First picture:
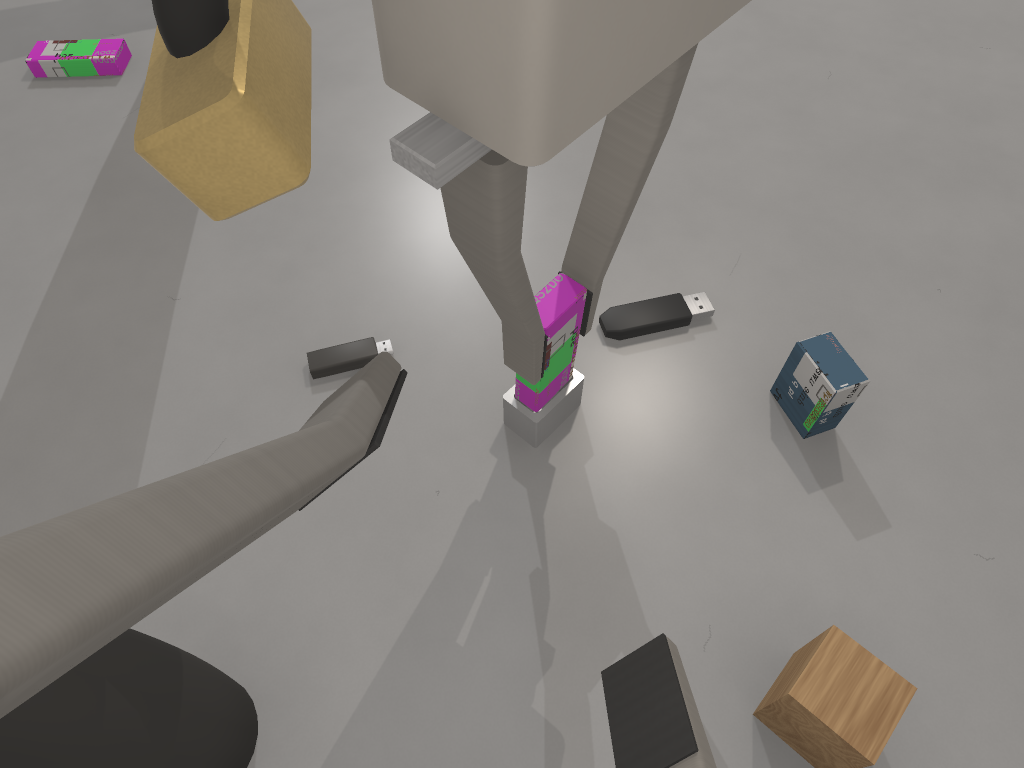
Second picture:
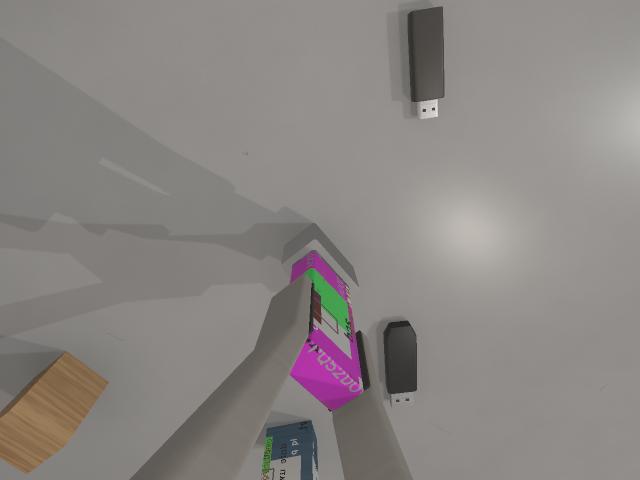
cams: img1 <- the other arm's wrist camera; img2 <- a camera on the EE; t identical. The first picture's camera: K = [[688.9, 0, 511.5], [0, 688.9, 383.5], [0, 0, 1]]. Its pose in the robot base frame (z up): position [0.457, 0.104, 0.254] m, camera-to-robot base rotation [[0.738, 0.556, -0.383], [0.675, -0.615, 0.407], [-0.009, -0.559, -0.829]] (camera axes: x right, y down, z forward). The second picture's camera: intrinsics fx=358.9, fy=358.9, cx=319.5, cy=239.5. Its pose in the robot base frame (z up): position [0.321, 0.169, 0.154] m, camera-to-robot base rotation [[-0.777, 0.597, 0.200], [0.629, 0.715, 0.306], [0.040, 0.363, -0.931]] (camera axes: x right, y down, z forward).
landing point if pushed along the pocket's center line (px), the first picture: (543,386)
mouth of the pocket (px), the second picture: (321,278)
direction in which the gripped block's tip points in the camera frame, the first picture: [-0.02, 0.53, 0.85]
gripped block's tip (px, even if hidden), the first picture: (543,386)
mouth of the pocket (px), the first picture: (543,386)
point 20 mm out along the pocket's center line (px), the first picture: (545,357)

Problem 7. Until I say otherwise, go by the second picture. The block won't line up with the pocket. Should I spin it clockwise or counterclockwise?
Spin it 2° clockwise.

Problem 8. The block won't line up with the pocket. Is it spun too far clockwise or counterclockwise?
It's spun 2° too far counterclockwise.
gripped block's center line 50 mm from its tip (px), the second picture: (321,364)
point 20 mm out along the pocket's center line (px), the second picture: (323,303)

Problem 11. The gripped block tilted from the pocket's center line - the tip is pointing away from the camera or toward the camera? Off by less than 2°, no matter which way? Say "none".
none

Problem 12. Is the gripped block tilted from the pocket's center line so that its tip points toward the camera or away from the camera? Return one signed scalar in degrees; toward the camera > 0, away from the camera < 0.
1
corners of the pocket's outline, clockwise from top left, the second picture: (289,266), (314,248), (351,289), (327,306)

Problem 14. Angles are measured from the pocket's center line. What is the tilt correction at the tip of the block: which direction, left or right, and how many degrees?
Left, 2°

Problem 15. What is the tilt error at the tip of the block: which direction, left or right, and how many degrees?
Right, 2°
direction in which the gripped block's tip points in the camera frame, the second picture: [0.00, -0.39, 0.92]
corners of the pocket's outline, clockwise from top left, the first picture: (511,396), (551,359), (575,377), (536,414)
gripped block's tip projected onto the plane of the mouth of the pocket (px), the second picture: (320,277)
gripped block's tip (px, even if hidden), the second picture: (320,278)
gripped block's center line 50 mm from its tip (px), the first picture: (552,309)

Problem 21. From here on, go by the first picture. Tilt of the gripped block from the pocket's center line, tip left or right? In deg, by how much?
left, 2°

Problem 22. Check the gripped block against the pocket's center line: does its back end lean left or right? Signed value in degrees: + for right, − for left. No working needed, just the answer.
2
